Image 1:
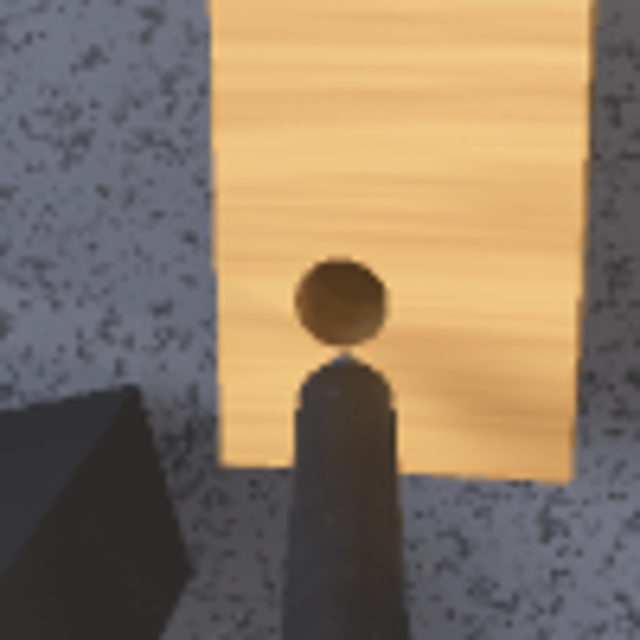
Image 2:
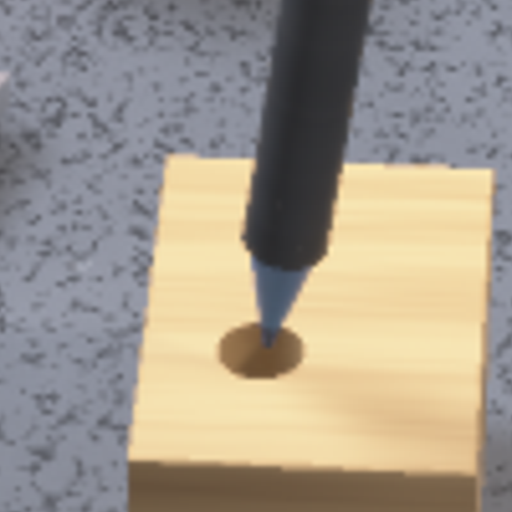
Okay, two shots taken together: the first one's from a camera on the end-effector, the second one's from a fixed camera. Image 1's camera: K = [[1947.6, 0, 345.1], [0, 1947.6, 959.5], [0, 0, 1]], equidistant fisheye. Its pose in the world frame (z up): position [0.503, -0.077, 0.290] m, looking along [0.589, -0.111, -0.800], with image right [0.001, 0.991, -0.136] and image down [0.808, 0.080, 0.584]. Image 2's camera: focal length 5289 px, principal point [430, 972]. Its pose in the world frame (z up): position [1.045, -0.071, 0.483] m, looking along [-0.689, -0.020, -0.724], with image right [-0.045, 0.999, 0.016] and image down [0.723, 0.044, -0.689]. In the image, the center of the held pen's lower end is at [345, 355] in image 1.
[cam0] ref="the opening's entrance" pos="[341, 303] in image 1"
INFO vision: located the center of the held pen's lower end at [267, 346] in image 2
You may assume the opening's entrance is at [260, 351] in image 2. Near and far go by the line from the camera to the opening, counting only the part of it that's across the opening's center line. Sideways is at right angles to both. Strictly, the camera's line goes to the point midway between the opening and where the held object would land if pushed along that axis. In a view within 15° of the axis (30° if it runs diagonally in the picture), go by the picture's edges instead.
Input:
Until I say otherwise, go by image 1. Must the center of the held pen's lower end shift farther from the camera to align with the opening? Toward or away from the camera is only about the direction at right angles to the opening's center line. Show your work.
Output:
Image 1: leading end at [345, 355], opening at [341, 303]
Image 2: leading end at [267, 346], opening at [260, 351]
Let g be the gap along the axis, d the offset away from image 1's camera, and s the offset to the right in image 1
s ≈ 2.8 mm
In image 1 it looks 4.9 mm out along the axis: 0.32 g + 0.95 d - 0.02 s = 4.9
In image 2 it looks 0.5 mm out along the axis: 0.77 g - 0.57 d - 0.3 s = 0.5
Solving: g = 4.5 mm, d = 3.7 mm
=> no
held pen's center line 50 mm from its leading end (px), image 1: [345, 545]
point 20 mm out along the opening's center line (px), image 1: [313, 359]
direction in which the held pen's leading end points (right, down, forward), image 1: [0.00, -0.60, 0.80]
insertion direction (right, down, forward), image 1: [0.14, -0.58, 0.80]
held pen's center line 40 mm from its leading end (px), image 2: [313, 73]
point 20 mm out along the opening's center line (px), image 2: [259, 215]
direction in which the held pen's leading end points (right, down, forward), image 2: [-0.15, 0.67, 0.73]
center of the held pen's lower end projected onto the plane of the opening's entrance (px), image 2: [267, 376]
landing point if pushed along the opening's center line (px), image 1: [351, 342]
